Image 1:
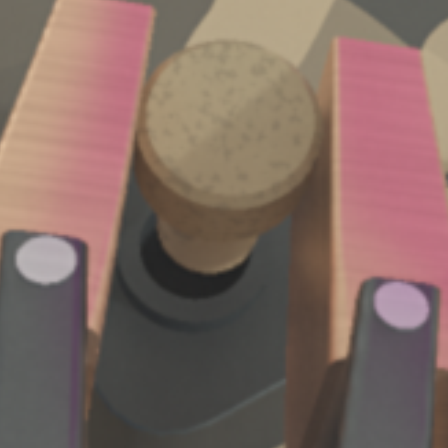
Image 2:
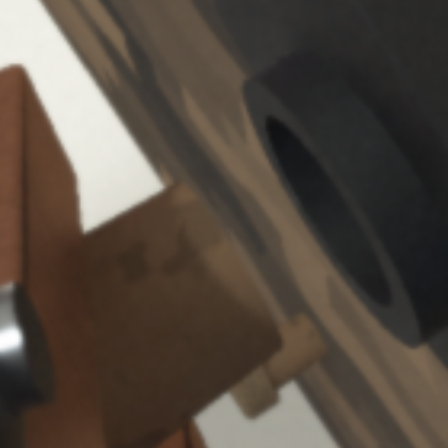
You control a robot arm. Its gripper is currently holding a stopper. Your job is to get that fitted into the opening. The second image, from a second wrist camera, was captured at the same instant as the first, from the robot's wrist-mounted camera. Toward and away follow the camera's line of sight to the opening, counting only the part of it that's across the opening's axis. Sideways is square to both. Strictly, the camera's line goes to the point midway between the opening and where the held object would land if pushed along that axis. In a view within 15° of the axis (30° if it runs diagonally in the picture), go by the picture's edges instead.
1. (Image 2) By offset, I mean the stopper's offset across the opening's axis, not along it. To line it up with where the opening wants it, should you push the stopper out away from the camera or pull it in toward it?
Push out
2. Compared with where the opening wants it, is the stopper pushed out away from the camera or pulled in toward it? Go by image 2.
Pulled in
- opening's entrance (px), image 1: [196, 244]
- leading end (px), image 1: [208, 224]
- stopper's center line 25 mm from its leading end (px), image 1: [229, 127]
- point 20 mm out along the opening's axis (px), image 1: [213, 175]
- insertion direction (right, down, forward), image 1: [-0.21, 0.52, 0.83]
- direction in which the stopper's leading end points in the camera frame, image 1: [-0.19, 0.52, 0.83]
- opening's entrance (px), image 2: [326, 210]
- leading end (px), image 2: [229, 262]
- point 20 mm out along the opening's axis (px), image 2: [62, 379]
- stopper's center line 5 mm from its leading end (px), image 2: [163, 306]
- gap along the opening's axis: 7.3 mm
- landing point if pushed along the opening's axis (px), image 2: [323, 202]
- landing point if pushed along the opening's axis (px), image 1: [202, 247]
